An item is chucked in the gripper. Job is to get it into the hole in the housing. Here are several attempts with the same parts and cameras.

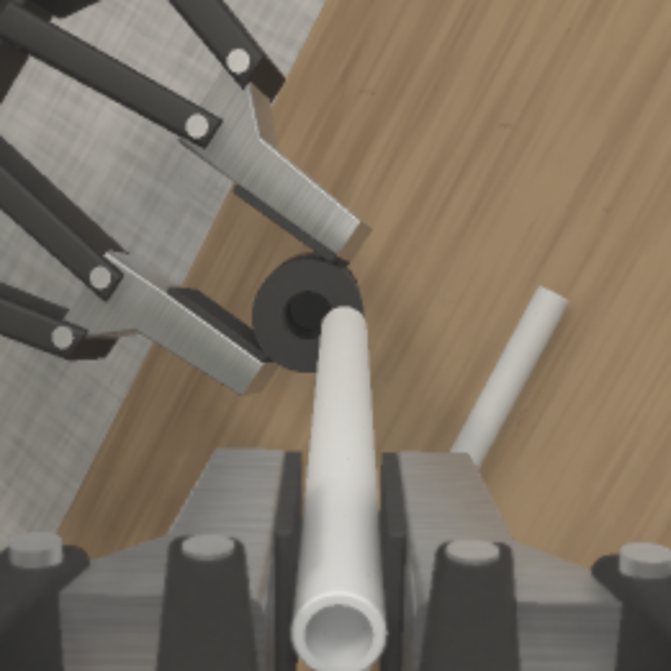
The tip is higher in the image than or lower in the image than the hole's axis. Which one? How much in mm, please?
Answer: 2 mm lower

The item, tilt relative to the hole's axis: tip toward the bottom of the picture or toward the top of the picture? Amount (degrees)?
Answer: 7° up

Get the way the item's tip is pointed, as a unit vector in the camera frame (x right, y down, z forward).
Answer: [0.02, -0.35, 0.94]

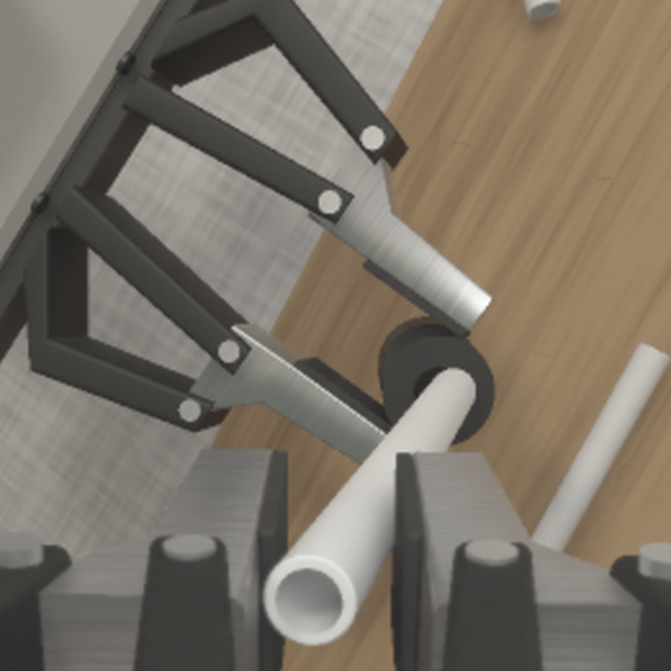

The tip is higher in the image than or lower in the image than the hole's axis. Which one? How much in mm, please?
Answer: 0 mm

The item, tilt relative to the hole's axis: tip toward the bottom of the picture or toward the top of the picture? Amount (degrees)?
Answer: 0°

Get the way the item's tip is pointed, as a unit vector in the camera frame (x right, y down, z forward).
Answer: [0.20, -0.24, 0.95]

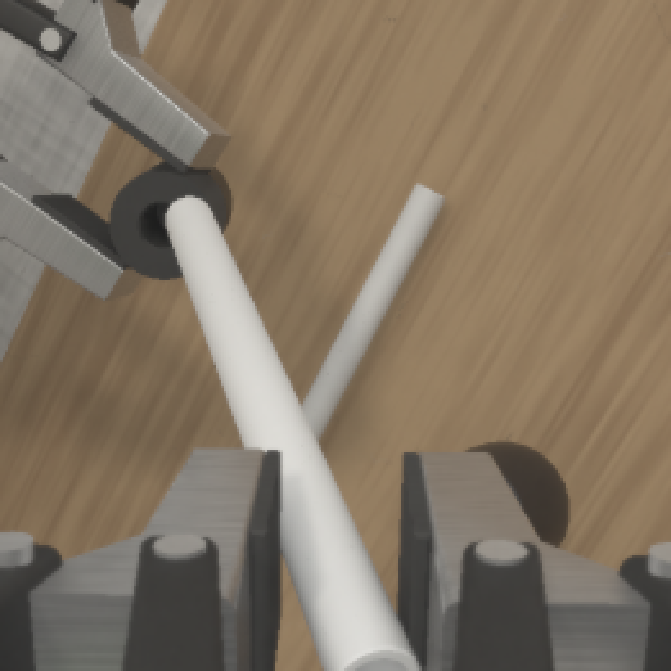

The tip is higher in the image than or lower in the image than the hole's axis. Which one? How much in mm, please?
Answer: 5 mm higher

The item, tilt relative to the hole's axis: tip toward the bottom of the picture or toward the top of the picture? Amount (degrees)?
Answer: 12° up

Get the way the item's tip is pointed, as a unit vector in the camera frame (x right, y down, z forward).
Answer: [-0.23, -0.53, 0.82]

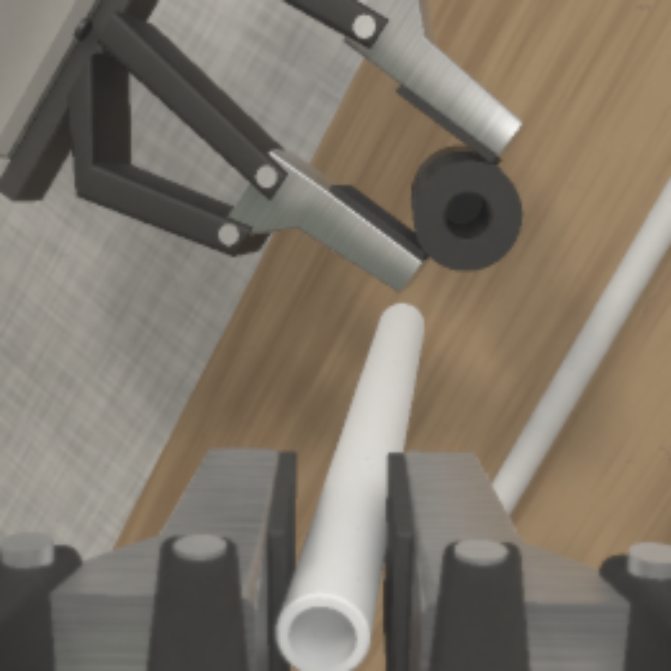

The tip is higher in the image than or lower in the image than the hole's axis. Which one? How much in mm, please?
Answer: 19 mm lower

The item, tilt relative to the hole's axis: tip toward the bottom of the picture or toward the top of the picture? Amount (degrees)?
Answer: 0°

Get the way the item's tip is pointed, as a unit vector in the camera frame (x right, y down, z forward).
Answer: [0.11, -0.36, 0.93]

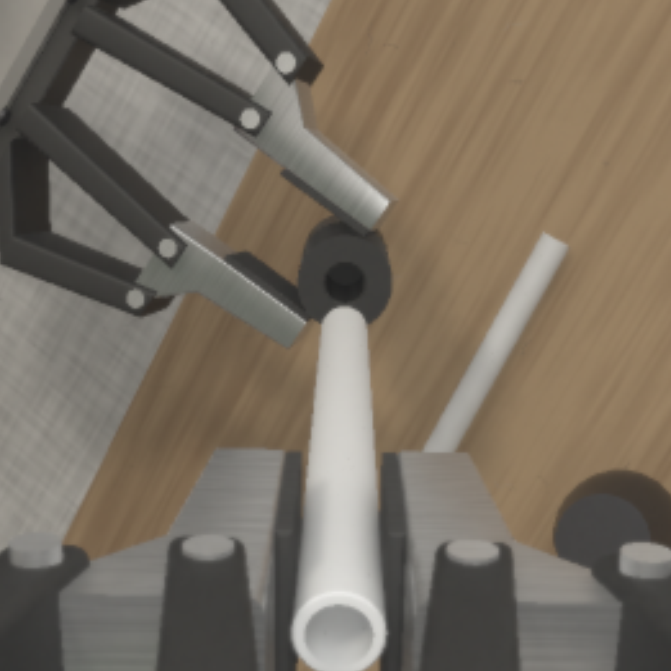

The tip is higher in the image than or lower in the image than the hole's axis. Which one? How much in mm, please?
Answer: 0 mm

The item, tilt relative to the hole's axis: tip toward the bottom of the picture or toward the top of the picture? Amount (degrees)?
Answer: 0°

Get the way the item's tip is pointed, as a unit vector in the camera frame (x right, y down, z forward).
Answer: [0.02, -0.35, 0.94]

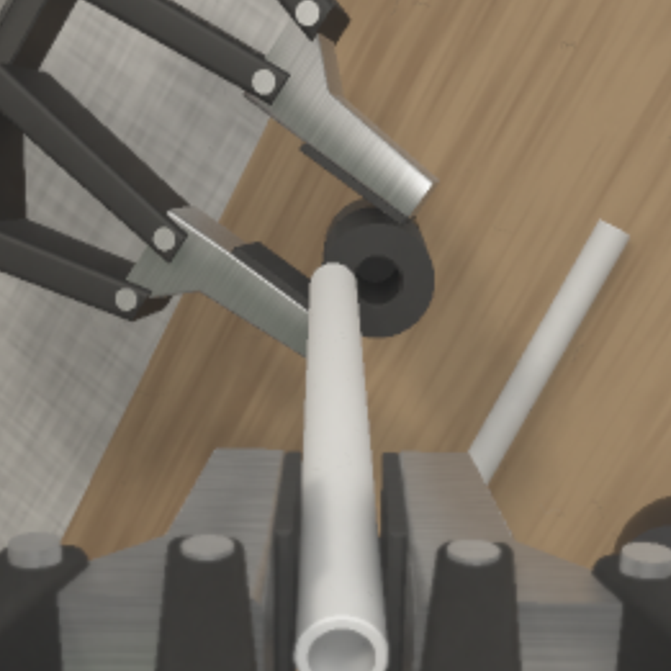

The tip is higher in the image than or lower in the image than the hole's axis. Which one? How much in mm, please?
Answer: 0 mm

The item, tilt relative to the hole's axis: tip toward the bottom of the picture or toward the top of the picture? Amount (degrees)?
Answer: 4° up

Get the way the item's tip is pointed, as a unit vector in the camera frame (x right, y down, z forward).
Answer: [0.00, -0.43, 0.90]

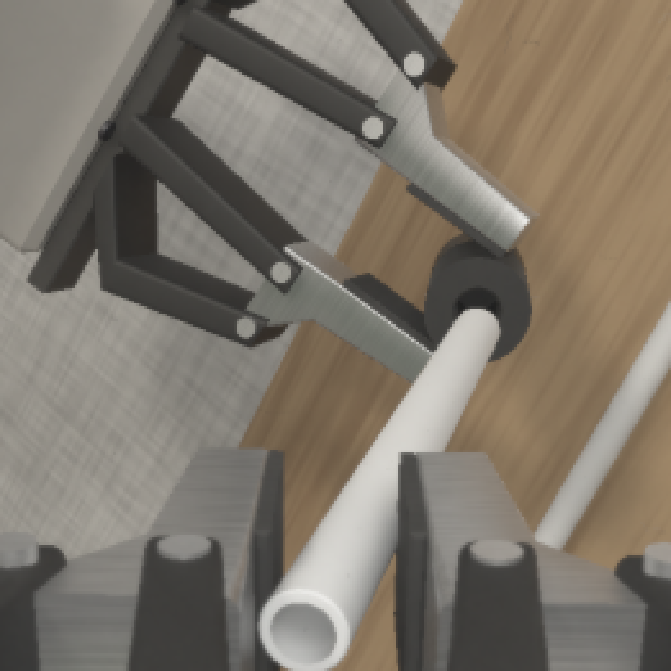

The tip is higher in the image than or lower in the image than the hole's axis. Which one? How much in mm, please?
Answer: 0 mm

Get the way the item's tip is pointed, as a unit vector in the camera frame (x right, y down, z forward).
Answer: [0.23, -0.34, 0.91]

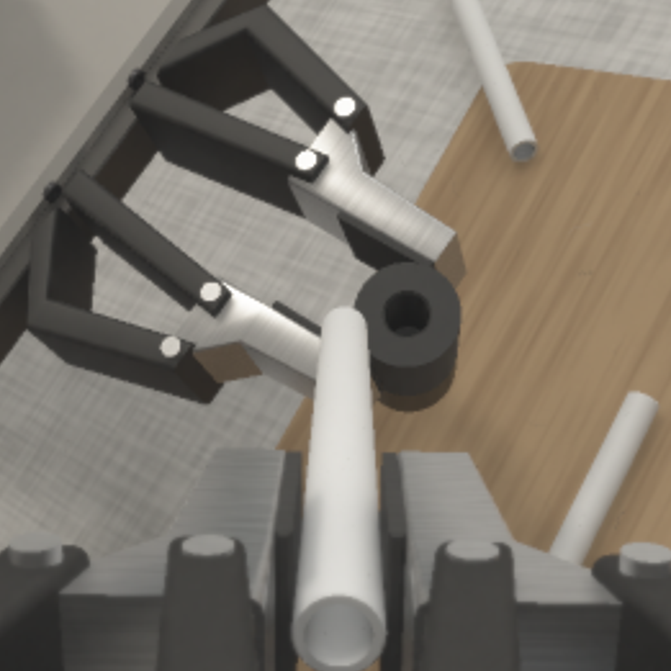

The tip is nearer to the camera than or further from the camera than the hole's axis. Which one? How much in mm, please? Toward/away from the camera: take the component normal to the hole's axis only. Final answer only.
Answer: 6 mm nearer

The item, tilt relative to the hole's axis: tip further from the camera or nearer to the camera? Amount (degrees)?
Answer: 29° further

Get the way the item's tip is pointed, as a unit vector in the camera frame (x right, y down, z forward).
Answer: [0.02, -0.35, 0.94]
